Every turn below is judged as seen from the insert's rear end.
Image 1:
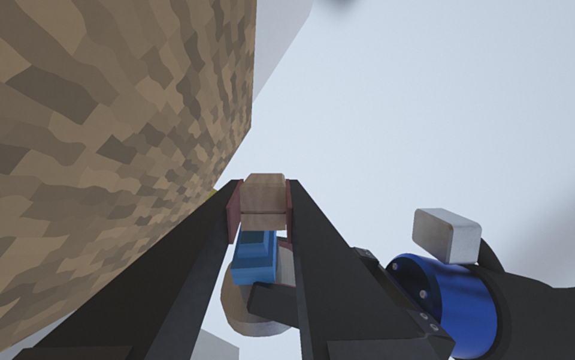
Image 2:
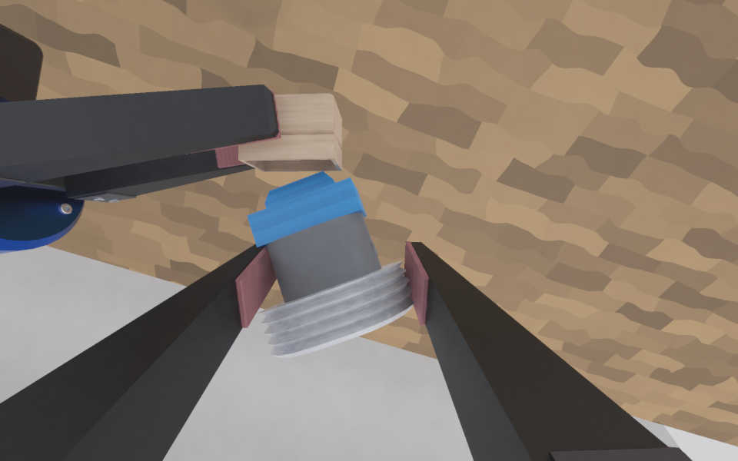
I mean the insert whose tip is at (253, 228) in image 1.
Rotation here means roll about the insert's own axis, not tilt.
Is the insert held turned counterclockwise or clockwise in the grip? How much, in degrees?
counterclockwise, 7°
